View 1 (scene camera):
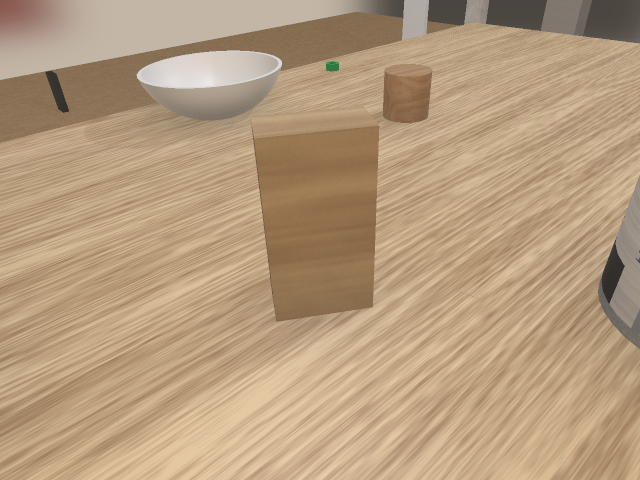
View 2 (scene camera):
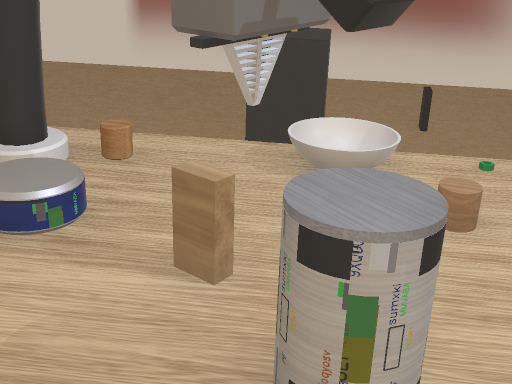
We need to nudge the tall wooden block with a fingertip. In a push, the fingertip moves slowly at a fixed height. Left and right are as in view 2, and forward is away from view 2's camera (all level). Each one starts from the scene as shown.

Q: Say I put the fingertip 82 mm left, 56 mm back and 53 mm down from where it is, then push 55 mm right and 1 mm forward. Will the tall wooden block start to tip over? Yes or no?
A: Yes

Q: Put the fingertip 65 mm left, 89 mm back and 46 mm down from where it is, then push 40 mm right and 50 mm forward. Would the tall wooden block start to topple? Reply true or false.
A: true
